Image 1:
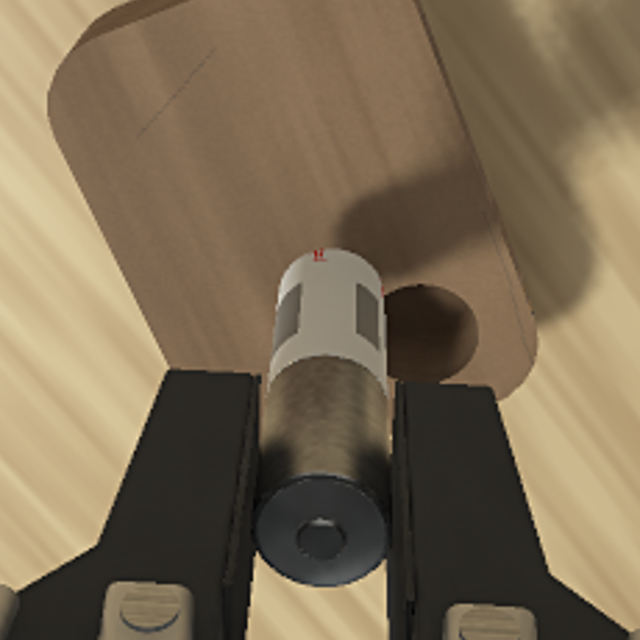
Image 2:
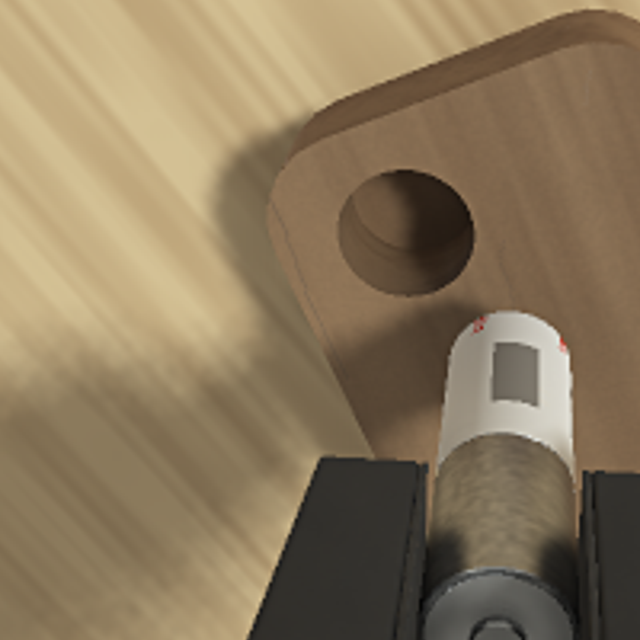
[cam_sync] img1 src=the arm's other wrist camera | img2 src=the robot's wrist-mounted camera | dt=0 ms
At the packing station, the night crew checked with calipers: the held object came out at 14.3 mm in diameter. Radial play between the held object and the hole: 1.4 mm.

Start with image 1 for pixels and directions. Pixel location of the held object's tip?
(331, 294)
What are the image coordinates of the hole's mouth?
(420, 335)
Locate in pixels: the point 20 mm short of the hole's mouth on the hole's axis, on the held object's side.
(427, 411)
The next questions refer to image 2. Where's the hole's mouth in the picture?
(405, 234)
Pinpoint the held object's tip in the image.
(509, 364)
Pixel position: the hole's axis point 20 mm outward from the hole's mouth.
(390, 305)
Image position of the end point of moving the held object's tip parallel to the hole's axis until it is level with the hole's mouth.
(511, 325)
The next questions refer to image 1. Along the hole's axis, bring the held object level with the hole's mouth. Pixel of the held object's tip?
(332, 259)
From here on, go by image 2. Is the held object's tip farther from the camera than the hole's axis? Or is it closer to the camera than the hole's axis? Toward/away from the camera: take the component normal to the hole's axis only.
farther
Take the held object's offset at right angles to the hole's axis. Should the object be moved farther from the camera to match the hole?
No
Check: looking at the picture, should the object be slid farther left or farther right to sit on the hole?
Farther left
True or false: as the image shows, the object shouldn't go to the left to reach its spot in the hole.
False
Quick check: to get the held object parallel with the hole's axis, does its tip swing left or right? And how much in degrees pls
0°
